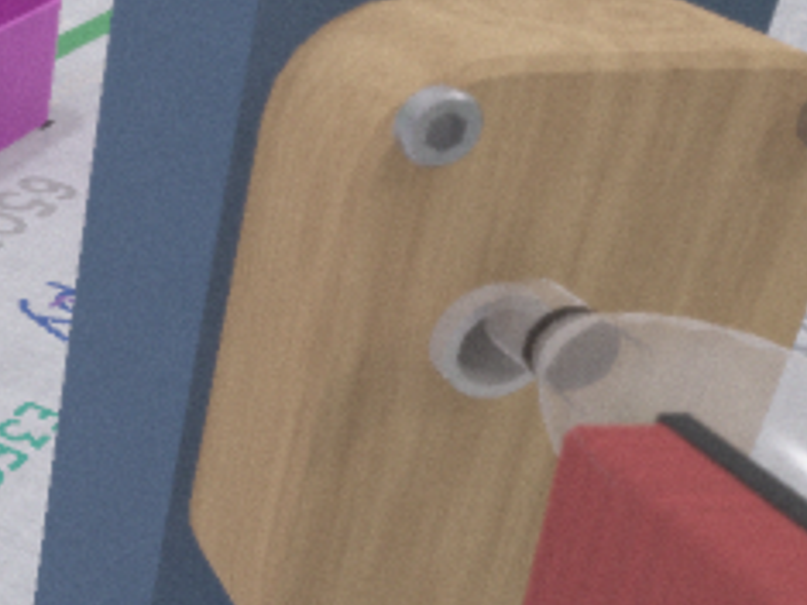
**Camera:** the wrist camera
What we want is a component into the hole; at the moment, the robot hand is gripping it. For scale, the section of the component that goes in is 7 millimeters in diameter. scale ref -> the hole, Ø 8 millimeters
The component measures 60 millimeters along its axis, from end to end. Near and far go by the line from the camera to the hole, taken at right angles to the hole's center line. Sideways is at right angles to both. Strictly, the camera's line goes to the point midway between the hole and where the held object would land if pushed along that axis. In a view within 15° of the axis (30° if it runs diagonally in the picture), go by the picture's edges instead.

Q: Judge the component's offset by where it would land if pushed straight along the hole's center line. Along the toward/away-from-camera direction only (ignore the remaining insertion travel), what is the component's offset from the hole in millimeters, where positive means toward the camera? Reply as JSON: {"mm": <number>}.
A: {"mm": 2.9}
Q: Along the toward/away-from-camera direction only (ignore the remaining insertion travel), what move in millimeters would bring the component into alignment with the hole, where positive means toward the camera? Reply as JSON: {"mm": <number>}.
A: {"mm": -2.9}
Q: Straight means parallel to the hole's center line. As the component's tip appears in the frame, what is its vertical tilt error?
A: Tip tilted down
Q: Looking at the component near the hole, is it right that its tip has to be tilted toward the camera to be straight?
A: Yes
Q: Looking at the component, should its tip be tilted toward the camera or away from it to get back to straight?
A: toward
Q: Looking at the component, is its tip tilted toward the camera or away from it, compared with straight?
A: away
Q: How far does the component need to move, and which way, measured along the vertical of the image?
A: 3.4 mm toward the bottom
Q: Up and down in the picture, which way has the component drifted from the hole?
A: Up
